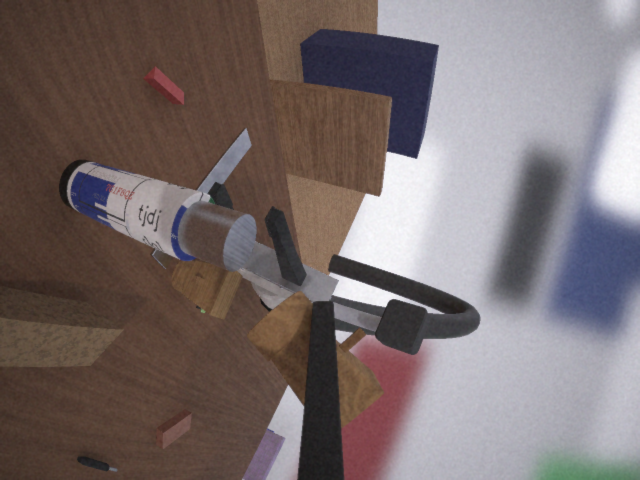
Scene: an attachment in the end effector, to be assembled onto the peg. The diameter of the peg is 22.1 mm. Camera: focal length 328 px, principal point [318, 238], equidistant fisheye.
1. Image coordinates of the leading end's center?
[274, 313]

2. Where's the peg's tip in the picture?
[240, 243]

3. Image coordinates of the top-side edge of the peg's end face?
[251, 215]

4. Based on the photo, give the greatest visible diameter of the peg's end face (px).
60 px

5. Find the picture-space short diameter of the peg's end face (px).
29 px

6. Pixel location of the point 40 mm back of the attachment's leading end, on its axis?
[338, 386]

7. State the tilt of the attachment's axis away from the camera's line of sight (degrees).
84 deg

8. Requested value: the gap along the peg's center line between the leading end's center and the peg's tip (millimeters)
14 mm

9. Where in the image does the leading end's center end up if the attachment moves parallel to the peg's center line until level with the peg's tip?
[245, 302]

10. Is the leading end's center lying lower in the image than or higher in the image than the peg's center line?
lower

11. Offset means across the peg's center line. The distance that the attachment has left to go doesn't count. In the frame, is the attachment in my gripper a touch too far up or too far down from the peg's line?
down

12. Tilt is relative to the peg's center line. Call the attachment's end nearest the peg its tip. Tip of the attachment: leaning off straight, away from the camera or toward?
Toward

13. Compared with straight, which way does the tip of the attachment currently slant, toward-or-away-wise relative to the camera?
Toward the camera

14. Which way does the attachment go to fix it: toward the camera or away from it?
Toward the camera, 22 mm.

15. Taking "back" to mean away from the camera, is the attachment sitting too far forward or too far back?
too far back

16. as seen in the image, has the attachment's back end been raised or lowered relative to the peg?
it's been lowered.
